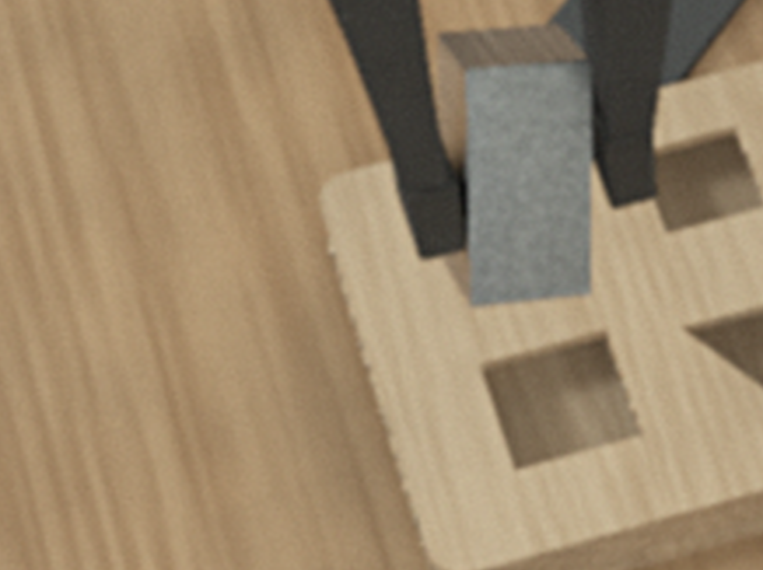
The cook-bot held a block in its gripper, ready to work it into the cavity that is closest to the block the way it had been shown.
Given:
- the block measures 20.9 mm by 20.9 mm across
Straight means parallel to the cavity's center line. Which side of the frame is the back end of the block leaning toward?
Right
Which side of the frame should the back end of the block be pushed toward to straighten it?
Left
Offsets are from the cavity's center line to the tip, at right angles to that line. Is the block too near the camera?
Yes
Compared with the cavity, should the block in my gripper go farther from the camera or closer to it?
It should go farther from the camera.
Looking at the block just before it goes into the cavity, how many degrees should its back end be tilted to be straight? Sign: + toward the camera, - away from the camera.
+32°
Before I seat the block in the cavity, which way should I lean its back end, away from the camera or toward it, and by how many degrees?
Toward the camera, by 32 degrees.
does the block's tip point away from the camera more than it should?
no
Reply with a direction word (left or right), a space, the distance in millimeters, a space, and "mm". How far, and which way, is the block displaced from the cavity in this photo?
left 5.1 mm
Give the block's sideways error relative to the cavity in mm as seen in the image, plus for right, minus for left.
-5.1 mm
